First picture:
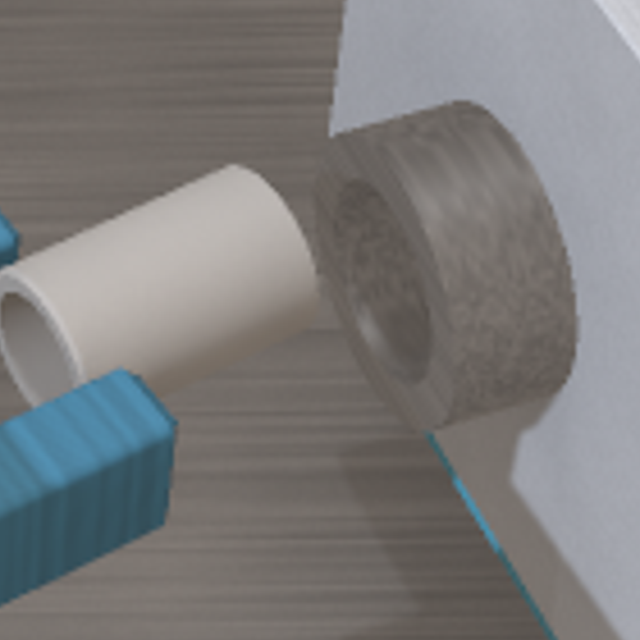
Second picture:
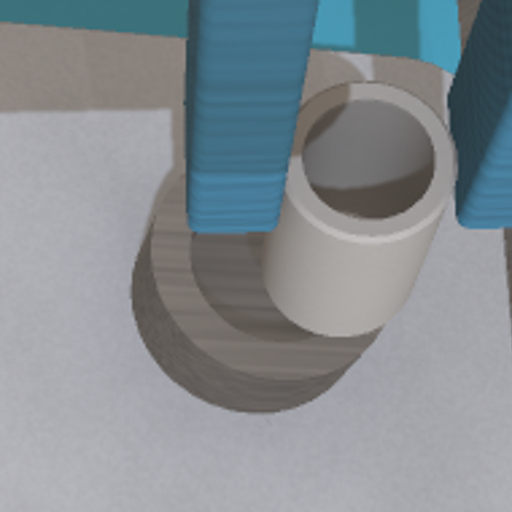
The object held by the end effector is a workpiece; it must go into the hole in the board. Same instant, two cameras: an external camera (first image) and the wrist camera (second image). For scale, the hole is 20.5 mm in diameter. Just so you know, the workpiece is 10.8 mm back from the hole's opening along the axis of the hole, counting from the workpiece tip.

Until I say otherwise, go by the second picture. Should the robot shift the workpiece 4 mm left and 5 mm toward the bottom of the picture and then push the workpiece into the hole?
No. That move goes the wrong way. Tilt the workpiece's back end 11.2° right, pivoting on its leading end. Shift the workpiece 4 mm left and 5 mm toward the top of the picture. Then guide it straight in.
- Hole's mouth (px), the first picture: [381, 282]
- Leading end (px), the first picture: [264, 248]
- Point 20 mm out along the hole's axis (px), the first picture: [188, 337]
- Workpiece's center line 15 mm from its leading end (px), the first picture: [132, 309]
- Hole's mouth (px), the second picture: [275, 259]
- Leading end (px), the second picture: [338, 263]
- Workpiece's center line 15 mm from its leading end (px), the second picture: [355, 206]
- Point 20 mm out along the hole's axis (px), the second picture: [326, 183]
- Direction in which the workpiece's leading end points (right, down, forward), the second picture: [0.01, 0.28, 0.96]
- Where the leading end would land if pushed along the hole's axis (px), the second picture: [310, 300]
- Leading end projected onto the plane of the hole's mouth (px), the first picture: [368, 219]
